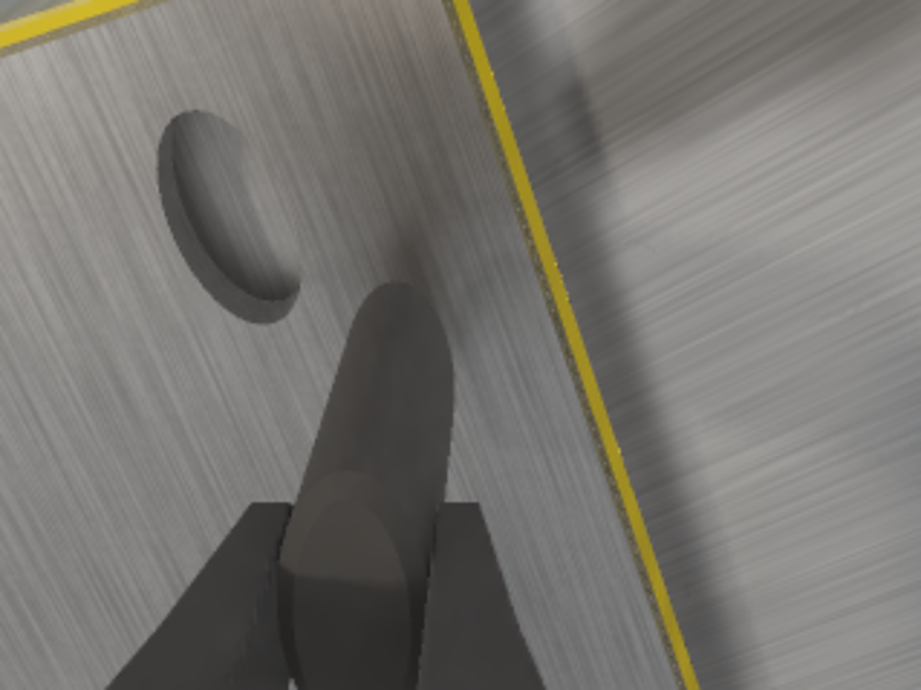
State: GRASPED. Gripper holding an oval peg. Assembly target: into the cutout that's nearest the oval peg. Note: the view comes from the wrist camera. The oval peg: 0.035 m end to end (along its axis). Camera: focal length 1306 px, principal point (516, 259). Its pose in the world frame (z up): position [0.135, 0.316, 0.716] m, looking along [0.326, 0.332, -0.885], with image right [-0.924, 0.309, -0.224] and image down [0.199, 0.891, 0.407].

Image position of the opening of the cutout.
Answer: (230, 220)
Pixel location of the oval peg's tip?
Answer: (400, 383)
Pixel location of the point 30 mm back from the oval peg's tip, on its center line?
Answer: (361, 577)
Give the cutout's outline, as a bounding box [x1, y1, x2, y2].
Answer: [157, 109, 301, 325]
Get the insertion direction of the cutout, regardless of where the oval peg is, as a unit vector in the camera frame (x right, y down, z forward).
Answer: [-0.03, -0.34, 0.94]
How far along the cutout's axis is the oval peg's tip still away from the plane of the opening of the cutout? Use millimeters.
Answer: 9.0 mm
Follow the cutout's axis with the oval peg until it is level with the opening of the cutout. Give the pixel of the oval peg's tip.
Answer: (405, 342)
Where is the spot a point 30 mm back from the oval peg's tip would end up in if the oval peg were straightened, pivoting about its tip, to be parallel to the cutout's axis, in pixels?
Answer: (373, 581)
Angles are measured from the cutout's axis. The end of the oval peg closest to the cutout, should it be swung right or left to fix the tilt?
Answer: It should be swung left.
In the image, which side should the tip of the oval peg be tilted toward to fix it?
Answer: Left
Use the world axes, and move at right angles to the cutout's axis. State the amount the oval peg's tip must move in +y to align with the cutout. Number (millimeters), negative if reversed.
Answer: -16.2
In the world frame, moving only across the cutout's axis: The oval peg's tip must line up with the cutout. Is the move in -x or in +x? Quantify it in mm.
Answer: +x, 10.5 mm
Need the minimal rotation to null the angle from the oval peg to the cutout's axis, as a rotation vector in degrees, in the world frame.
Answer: [-1, -1, 0]
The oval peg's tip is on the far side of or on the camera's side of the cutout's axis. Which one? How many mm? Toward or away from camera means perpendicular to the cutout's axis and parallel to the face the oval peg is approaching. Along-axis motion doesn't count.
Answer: far side, 6.2 mm
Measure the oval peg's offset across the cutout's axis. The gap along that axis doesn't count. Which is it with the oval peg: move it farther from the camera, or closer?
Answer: Move it closer to the camera, 6.2 mm.
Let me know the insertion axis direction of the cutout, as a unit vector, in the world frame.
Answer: [0.26, 0.00, -0.97]
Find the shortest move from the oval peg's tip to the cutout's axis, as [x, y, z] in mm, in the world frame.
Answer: [10.5, -16.2, 2.8]
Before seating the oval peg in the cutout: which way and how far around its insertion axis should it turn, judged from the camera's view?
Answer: counterclockwise 18°
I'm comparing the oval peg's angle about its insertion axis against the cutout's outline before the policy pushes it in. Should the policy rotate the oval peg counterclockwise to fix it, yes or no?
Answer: Yes.
